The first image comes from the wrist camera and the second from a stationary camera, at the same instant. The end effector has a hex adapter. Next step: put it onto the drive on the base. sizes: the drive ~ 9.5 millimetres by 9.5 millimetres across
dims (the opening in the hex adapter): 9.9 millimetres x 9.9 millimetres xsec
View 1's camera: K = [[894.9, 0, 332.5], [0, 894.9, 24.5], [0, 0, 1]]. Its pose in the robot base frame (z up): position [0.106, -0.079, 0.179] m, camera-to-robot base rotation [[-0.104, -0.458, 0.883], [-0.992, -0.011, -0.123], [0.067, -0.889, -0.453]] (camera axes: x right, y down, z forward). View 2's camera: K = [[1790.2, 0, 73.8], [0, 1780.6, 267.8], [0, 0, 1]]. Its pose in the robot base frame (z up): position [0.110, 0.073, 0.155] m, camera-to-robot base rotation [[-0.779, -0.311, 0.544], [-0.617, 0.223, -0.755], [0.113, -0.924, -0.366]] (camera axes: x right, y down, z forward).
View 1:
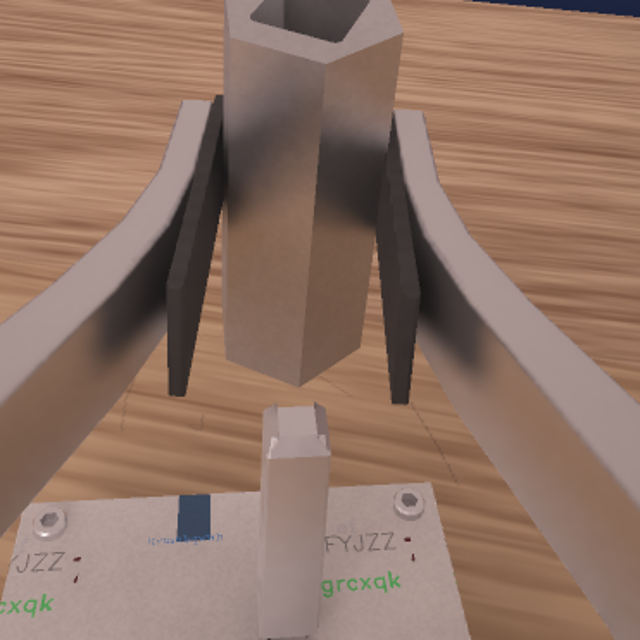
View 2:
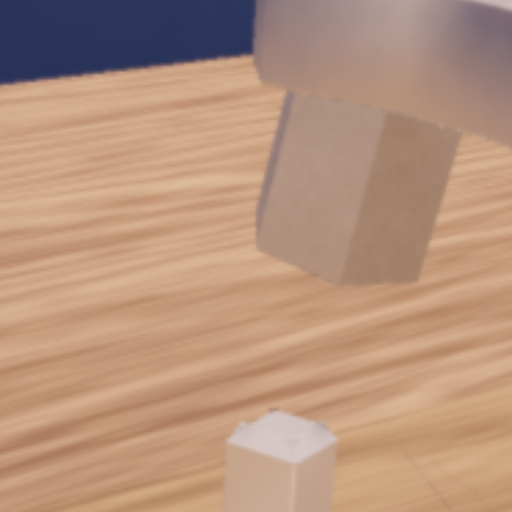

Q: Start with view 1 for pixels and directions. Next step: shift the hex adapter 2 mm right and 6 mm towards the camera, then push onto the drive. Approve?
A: No. That move goes the wrong way. Tilt the hex adapter's back end 11 degrees away from the camera, pivoting on its leading end. Turn it 26 degrees counterclockwise, as seen from its back end. Move the hex adapter 2 mm right and 6 mm away from the camera. Then slide it straight on.
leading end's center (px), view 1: (289, 323)
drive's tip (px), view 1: (297, 420)
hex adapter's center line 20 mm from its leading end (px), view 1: (297, 212)
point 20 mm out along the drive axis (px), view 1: (303, 309)
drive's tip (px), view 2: (283, 423)
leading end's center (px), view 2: (334, 248)
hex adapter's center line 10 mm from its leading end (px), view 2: (357, 162)
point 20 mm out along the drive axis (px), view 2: (296, 255)
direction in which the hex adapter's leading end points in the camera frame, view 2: [-0.19, 0.89, 0.42]
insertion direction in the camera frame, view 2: [-0.03, 0.95, 0.31]
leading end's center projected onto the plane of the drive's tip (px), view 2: (317, 444)
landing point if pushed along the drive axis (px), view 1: (282, 454)
